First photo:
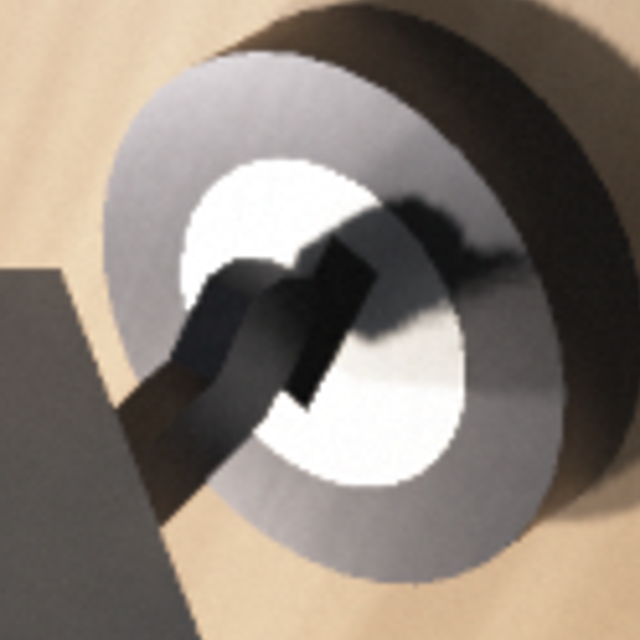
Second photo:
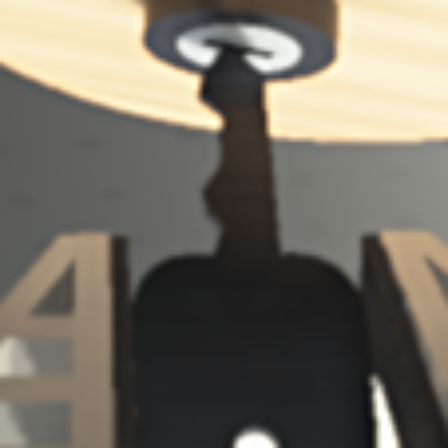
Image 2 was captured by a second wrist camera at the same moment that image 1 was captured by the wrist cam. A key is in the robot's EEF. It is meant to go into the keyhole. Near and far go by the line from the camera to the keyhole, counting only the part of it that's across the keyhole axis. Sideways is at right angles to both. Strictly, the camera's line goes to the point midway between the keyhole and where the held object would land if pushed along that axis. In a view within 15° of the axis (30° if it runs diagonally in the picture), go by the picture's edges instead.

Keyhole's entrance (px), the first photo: (320, 325)
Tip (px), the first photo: (293, 291)
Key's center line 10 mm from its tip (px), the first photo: (155, 431)
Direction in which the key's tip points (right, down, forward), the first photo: [0.61, -0.56, 0.56]
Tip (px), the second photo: (228, 55)
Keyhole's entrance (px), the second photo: (239, 48)
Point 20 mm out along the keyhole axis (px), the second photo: (228, 221)
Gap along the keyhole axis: 0 mm
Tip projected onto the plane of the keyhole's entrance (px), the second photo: (228, 51)
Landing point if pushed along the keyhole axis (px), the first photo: (300, 287)
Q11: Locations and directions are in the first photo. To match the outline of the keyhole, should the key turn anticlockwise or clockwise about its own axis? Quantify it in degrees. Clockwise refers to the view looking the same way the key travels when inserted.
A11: Clockwise, 14°
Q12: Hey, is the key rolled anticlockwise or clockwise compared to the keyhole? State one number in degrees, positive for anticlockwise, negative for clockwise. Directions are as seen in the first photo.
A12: 14
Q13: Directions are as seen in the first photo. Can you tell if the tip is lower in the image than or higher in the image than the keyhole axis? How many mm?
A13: Higher, 2 mm
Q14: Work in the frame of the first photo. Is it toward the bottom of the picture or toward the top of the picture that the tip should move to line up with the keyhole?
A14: Down
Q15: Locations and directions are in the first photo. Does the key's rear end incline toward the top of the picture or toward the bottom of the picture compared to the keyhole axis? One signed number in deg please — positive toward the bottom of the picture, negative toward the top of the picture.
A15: 10
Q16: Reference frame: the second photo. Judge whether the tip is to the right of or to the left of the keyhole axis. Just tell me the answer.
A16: Left
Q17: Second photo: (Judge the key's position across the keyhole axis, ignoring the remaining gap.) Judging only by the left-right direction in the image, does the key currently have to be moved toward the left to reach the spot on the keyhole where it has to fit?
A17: No
